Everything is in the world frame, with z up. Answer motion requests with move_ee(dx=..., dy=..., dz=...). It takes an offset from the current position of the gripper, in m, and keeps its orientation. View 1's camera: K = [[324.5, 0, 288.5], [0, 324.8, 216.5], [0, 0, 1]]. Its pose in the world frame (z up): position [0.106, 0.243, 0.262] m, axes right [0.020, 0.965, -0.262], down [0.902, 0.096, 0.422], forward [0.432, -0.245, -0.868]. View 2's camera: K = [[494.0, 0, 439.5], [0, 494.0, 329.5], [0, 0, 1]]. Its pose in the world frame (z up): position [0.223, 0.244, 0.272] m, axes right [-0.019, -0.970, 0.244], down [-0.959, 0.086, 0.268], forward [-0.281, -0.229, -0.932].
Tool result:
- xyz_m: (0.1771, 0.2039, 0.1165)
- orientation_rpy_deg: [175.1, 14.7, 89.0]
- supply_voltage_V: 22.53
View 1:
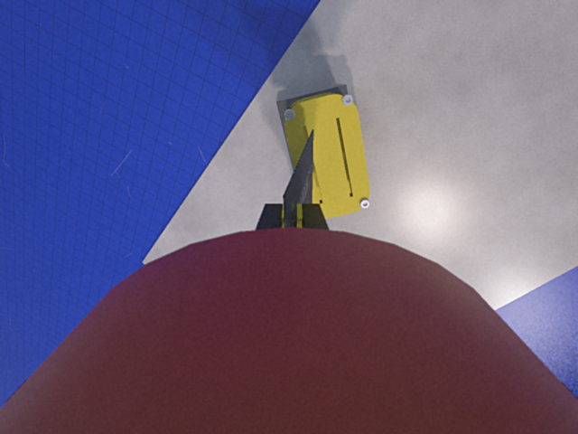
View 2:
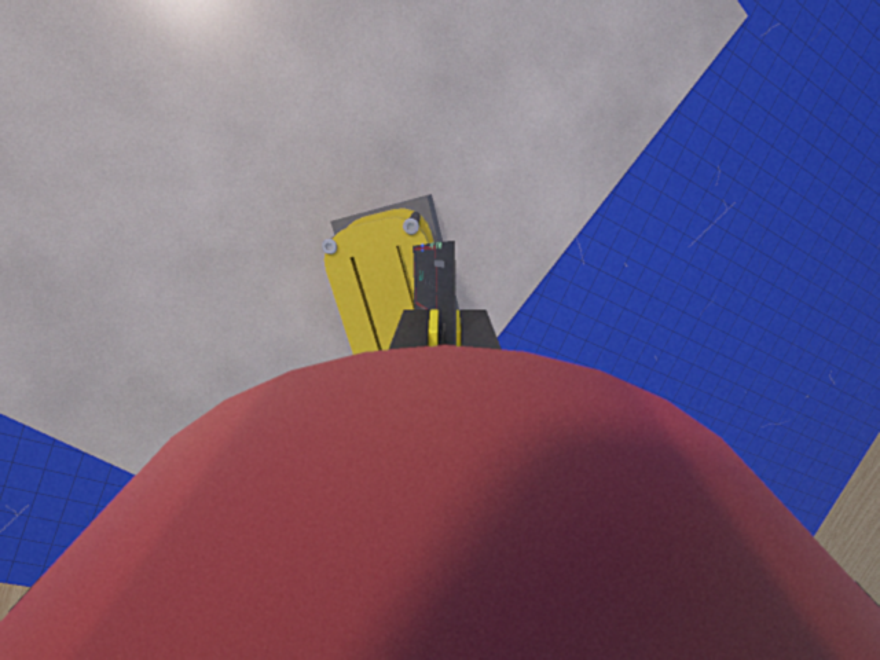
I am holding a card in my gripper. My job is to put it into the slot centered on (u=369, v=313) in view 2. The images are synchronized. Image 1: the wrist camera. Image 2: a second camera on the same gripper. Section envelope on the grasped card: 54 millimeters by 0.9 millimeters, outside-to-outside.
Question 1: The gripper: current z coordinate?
0.1165
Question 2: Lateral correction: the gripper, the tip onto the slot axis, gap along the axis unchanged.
move_ee(dx=-0.0050, dy=0.0214, dz=-0.0061)
